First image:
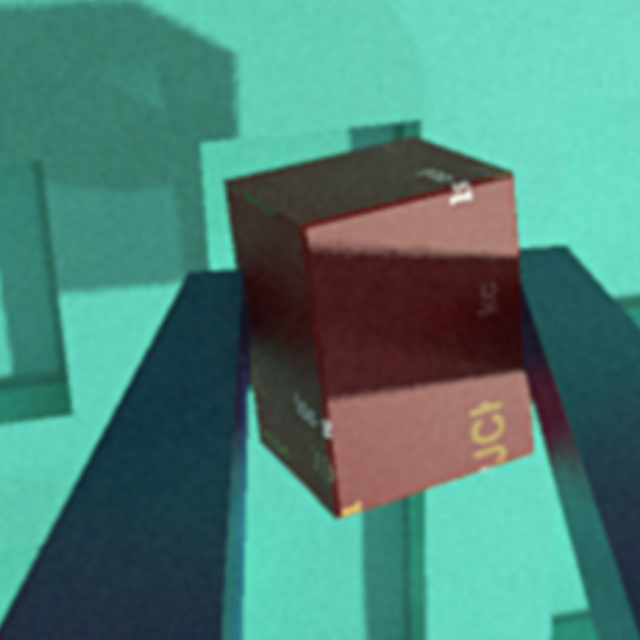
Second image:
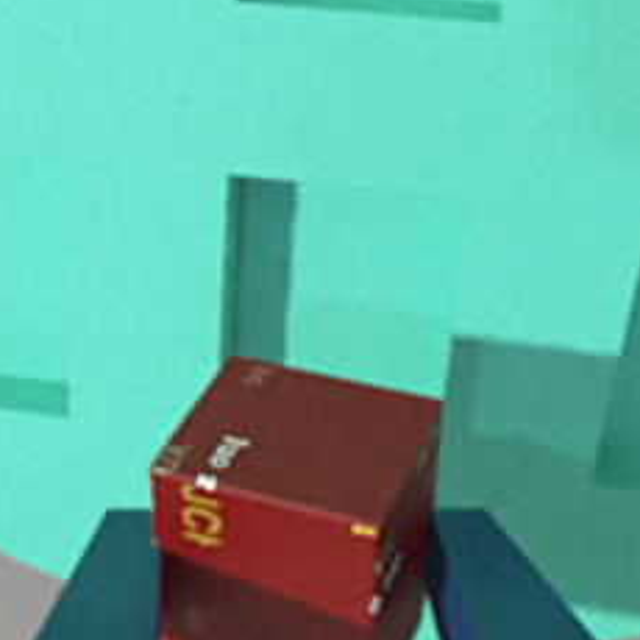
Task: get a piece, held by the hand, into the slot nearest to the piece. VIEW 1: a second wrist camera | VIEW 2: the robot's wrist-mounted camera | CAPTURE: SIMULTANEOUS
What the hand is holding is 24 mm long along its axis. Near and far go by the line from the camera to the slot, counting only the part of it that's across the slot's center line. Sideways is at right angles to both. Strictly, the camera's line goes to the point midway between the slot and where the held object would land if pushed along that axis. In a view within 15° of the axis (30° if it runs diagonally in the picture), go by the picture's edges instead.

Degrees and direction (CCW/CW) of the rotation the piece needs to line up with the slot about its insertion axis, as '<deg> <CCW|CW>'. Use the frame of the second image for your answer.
2 CW
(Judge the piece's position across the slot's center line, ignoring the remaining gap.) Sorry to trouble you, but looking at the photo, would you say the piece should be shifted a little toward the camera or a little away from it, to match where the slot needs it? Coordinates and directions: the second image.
toward
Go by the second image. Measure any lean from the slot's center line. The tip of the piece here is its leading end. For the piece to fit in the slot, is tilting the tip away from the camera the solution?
Yes
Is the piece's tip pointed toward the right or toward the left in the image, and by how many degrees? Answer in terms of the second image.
Toward the right, 13°
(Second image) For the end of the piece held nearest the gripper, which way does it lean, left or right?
left
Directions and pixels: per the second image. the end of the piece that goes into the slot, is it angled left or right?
right
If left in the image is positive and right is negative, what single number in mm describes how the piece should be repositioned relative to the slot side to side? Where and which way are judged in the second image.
+3.7 mm
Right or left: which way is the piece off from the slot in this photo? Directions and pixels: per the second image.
It's off to the right.
